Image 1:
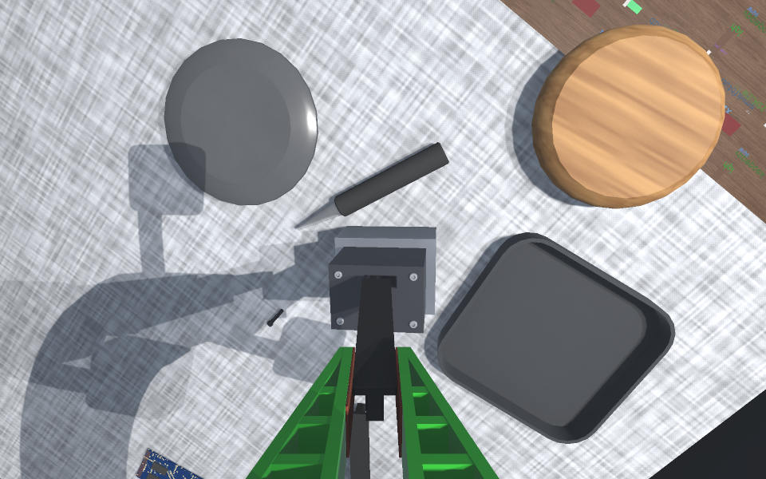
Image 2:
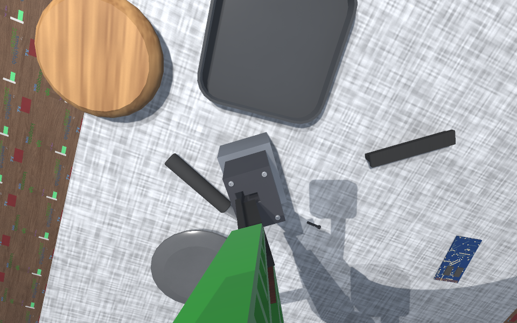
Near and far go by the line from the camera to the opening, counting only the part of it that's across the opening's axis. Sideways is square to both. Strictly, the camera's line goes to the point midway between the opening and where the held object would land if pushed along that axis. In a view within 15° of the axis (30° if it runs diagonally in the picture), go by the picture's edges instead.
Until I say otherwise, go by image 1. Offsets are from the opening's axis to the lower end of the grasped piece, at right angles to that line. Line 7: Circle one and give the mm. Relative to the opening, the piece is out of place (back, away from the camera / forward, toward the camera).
Forward, toward the camera, 1.4 mm
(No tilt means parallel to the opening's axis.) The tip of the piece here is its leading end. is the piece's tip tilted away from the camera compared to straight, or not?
no
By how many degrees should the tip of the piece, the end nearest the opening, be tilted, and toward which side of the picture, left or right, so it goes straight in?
9° to the right
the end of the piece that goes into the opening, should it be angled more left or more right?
right
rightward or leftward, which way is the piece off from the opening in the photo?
leftward
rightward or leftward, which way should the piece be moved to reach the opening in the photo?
rightward
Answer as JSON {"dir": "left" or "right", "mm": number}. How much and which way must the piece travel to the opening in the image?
{"dir": "right", "mm": 2.0}
